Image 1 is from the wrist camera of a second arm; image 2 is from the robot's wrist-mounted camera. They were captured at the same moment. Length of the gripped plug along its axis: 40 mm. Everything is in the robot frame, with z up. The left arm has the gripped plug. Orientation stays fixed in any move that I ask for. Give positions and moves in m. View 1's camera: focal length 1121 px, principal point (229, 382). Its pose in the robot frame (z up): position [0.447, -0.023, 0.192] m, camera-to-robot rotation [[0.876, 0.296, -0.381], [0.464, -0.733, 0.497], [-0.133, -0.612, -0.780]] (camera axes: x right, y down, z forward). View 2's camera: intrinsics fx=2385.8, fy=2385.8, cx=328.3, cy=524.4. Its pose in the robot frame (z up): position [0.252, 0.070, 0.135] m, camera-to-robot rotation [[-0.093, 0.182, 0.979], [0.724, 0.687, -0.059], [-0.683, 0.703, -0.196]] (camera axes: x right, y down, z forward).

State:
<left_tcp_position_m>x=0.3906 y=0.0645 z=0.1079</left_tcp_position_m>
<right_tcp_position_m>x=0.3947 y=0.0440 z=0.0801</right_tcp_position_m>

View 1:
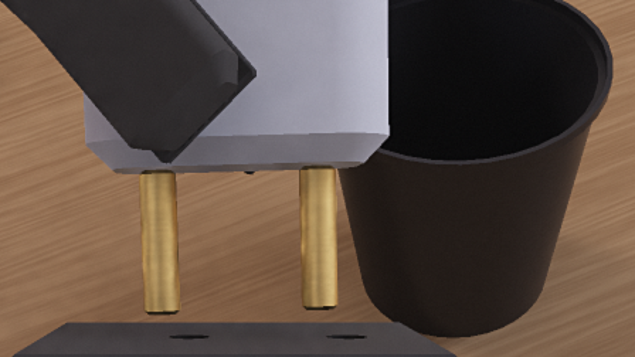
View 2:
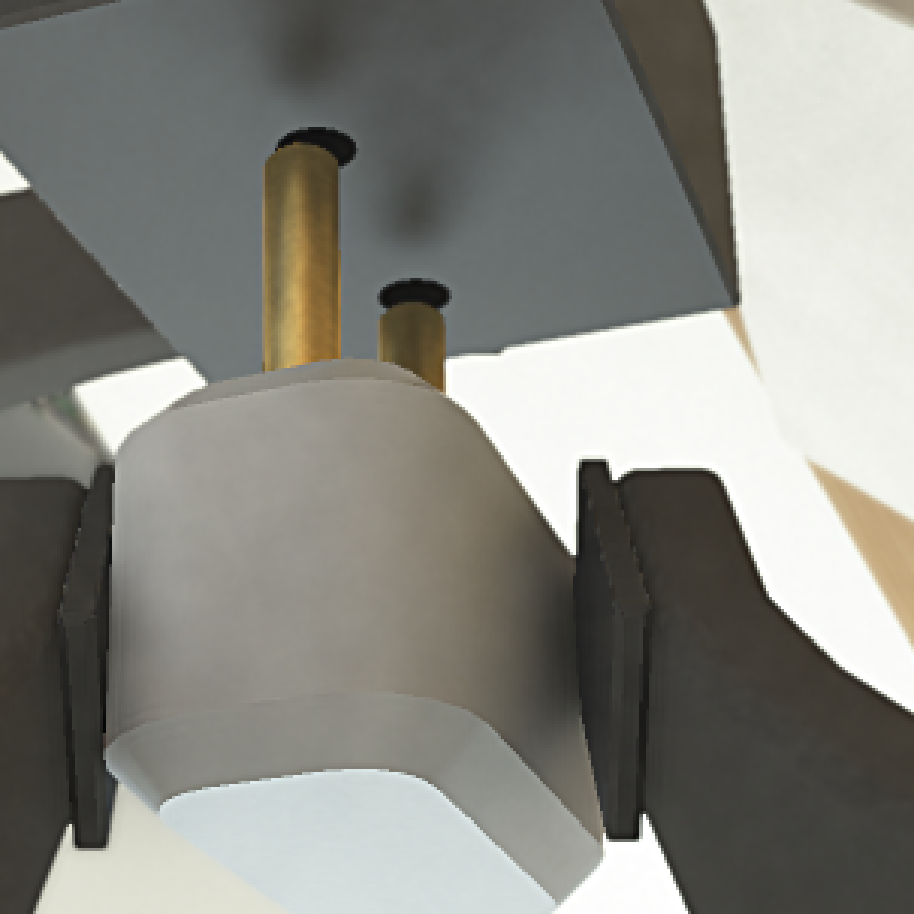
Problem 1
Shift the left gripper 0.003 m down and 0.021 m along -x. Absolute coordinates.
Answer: x=0.3696 y=0.0645 z=0.1049

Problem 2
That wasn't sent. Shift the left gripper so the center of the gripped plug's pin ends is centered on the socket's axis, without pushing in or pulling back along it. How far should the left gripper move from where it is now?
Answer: x=0.0030 y=0.0012 z=-0.0001
